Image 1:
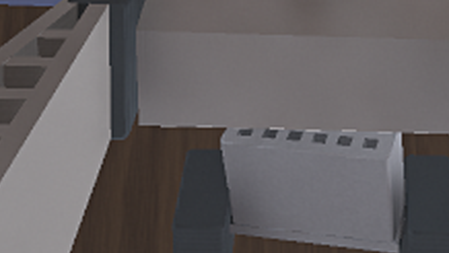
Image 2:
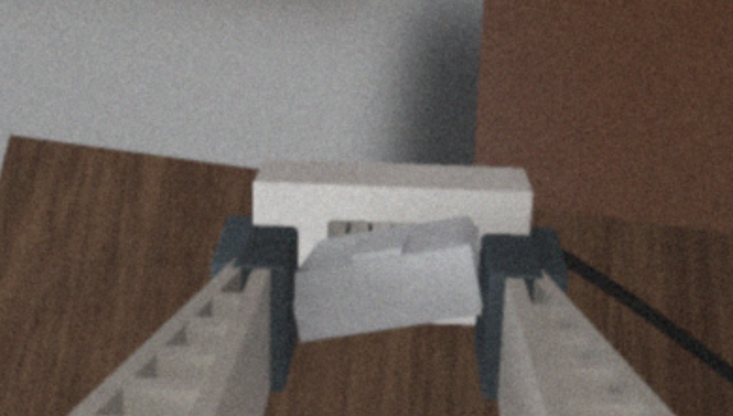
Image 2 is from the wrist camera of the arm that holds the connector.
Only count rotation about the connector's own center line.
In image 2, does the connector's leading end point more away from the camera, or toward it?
away
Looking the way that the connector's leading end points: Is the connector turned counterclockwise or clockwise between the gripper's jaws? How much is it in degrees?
counterclockwise, 14°
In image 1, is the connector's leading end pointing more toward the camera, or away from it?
toward
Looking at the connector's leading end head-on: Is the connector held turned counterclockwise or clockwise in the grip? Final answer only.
clockwise
